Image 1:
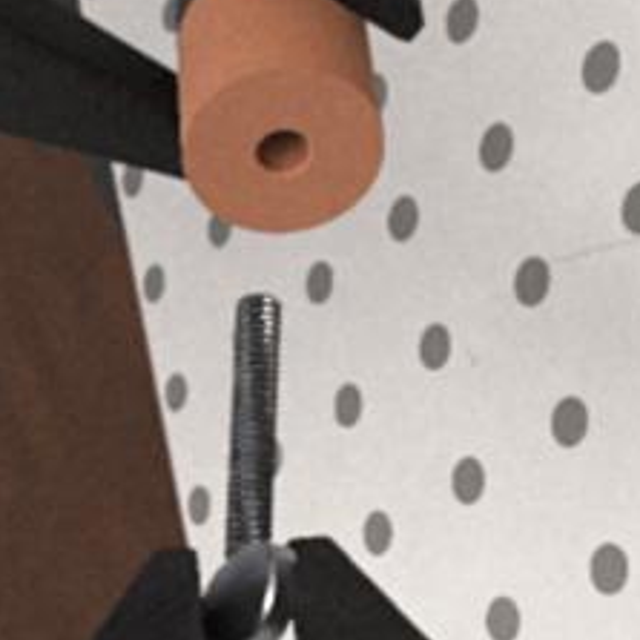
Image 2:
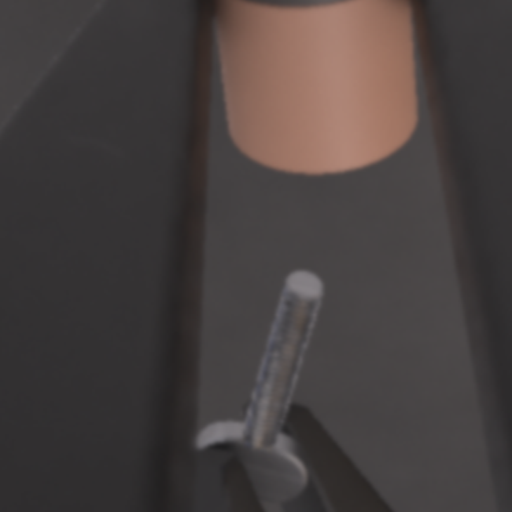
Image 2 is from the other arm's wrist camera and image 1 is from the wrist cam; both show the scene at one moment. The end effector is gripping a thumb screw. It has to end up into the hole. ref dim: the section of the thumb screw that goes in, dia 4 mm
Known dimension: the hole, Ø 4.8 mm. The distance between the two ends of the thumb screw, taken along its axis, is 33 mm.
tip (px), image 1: [258, 304]
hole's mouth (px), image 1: [283, 153]
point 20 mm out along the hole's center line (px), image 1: [298, 294]
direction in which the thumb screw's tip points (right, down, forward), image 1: [0.07, -0.90, 0.43]
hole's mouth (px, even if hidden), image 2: [322, 117]
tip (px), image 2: [305, 284]
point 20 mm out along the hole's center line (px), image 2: [337, 279]
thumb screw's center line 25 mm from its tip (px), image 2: [256, 444]
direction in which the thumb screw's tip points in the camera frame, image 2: [0.17, -0.83, -0.53]
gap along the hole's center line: 19.0 mm
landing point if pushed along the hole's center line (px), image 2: [288, 129]
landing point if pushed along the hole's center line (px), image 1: [247, 170]

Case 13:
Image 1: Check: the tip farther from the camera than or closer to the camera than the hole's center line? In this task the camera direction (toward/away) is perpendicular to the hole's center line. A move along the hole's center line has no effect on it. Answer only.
farther

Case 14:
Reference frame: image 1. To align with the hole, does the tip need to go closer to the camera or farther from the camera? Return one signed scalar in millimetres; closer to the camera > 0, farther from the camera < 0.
1.5

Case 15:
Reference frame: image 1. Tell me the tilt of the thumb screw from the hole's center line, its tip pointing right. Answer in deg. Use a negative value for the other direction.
6

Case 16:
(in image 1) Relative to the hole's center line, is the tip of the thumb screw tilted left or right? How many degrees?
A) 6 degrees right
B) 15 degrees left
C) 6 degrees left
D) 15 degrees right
A

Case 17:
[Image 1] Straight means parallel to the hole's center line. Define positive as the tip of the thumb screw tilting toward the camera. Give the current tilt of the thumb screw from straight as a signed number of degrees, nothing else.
17

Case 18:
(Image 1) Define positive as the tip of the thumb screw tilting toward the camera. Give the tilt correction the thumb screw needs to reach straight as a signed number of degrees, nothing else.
-17

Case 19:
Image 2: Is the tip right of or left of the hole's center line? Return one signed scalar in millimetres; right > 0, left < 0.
-3.4
